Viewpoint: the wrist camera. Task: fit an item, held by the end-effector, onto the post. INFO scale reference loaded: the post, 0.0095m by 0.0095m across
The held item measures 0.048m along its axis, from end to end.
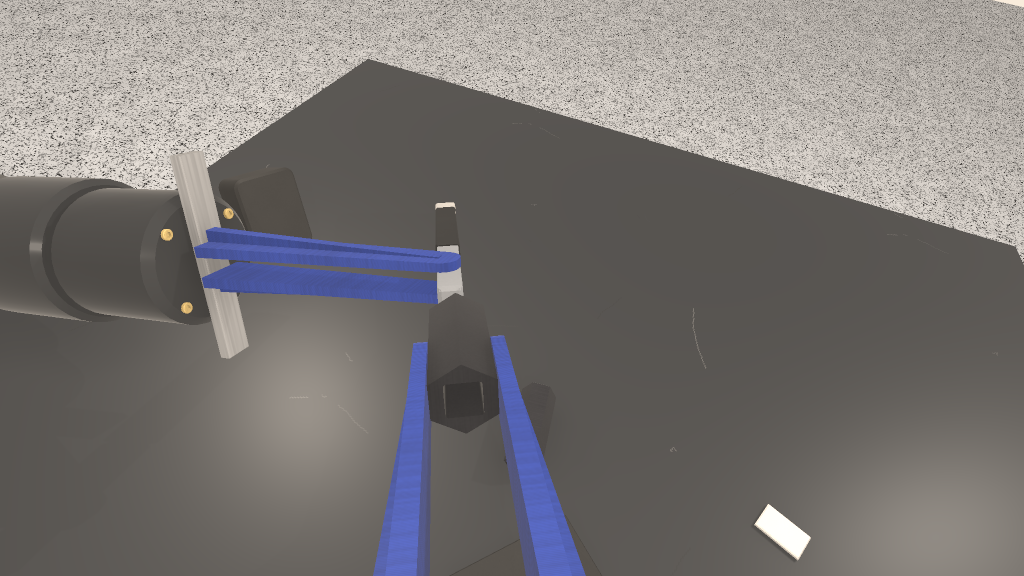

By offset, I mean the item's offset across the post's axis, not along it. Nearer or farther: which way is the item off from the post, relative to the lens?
Nearer
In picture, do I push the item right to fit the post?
No
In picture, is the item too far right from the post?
Yes
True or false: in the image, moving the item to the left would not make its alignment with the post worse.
True
